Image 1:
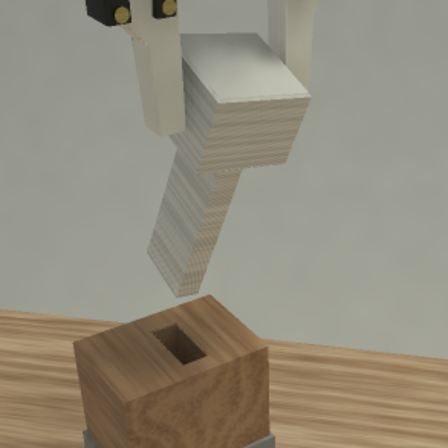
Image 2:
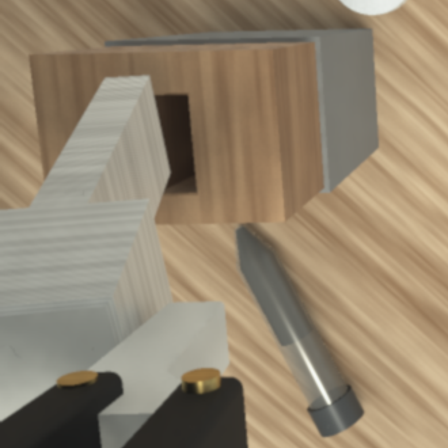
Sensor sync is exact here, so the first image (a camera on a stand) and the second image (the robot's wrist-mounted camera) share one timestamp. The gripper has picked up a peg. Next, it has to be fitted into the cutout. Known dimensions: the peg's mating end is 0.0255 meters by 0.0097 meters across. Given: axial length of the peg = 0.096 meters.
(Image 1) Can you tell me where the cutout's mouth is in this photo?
(179, 343)
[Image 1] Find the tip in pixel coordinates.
(171, 274)
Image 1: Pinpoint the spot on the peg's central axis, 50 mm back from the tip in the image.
(203, 175)
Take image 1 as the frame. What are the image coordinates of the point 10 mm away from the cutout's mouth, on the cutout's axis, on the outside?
(177, 322)
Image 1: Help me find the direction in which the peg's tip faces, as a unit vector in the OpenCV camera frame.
[-0.32, 0.66, 0.68]
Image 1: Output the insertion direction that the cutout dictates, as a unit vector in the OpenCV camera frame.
[-0.01, 0.82, 0.58]
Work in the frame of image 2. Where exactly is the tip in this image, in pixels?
(139, 125)
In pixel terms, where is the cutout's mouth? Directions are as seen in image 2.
(171, 144)
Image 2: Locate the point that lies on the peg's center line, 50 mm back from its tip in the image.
(86, 240)
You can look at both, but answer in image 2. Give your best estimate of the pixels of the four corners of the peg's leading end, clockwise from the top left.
(109, 79), (147, 77), (167, 168), (131, 171)
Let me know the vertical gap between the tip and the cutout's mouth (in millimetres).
26.8 mm
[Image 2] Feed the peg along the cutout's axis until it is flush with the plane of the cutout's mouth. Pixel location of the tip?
(181, 112)
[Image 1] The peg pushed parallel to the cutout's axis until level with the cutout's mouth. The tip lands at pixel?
(176, 330)
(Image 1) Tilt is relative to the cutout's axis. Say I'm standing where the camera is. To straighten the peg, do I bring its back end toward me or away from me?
Away
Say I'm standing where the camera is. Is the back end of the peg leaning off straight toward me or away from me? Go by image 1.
Toward
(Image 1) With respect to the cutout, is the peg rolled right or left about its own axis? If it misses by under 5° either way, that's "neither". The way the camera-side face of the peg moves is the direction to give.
neither
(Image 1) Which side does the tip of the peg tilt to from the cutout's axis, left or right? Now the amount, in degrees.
Left, 16°
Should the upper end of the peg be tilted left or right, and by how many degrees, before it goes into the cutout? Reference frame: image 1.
Left, 16 degrees
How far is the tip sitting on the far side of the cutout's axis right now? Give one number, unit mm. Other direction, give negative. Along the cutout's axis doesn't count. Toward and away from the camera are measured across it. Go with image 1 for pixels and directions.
+9.2
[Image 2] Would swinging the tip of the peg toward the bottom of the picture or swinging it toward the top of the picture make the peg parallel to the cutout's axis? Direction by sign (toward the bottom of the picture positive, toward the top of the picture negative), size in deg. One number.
+21
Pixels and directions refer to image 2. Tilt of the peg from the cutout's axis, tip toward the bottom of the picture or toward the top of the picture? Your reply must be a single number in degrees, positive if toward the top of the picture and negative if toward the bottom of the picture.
+21
